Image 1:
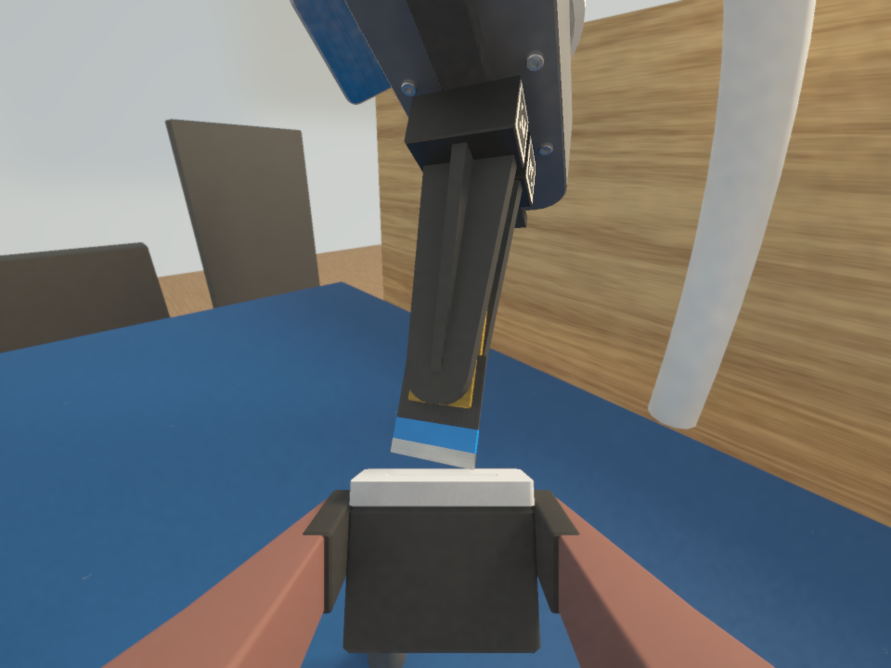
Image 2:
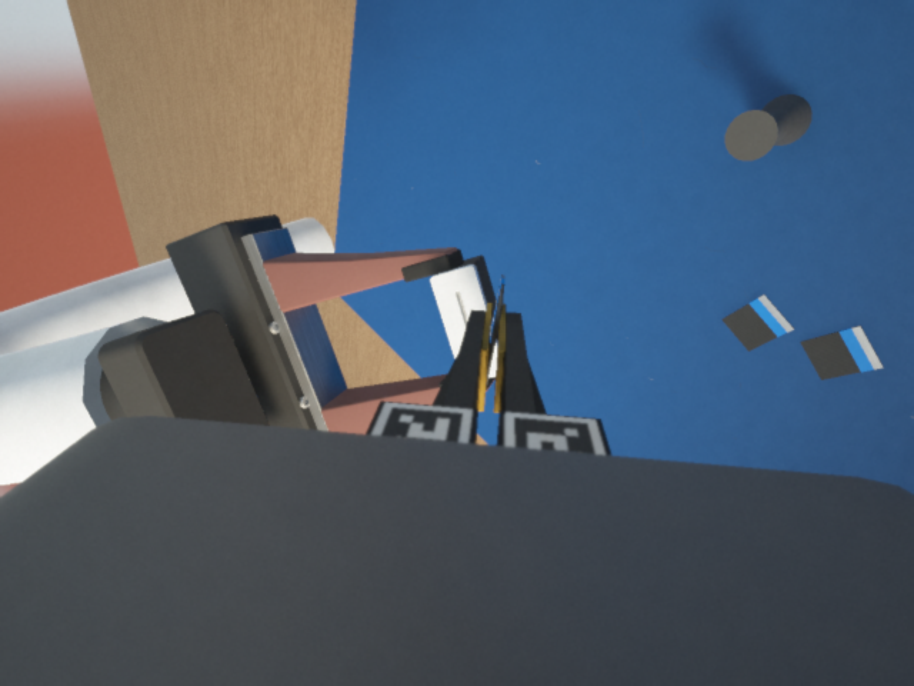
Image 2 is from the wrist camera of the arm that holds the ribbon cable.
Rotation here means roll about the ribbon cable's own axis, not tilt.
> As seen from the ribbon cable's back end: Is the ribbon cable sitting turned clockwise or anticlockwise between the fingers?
Clockwise
